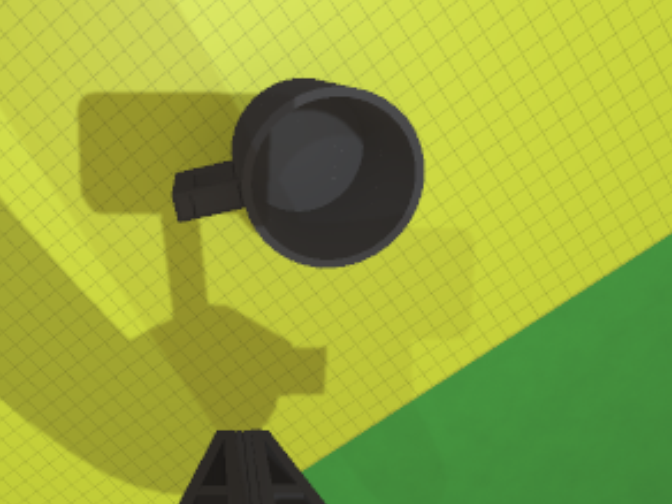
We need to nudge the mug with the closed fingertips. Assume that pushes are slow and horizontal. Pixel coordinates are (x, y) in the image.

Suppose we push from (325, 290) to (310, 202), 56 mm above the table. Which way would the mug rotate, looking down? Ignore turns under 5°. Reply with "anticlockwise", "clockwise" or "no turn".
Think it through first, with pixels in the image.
In the image, it goes mostly up.
The center of mass is at (298, 164). Projected to the push's height, it's at (305, 172).
The push's line passes through the center of mass.
Pushing up, through the center of mass, slides it with almost no turn.
Answer: no turn
